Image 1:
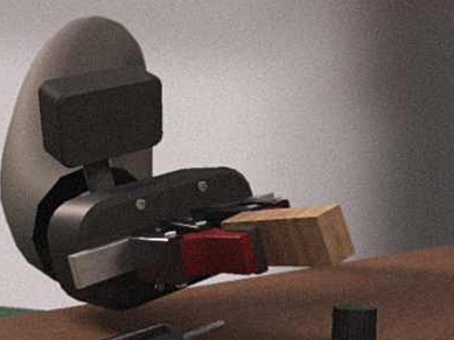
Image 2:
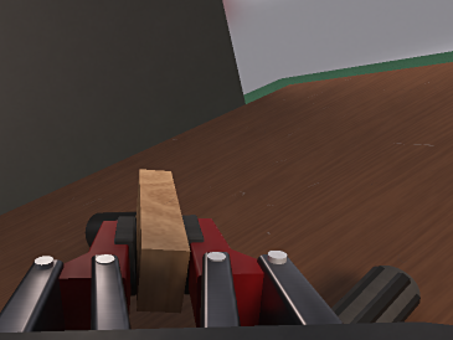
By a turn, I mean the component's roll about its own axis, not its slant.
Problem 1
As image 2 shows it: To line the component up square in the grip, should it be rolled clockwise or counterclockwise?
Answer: Counterclockwise
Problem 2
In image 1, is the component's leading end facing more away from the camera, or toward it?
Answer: Toward
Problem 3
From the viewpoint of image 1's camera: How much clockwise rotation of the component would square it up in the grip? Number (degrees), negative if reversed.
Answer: 6
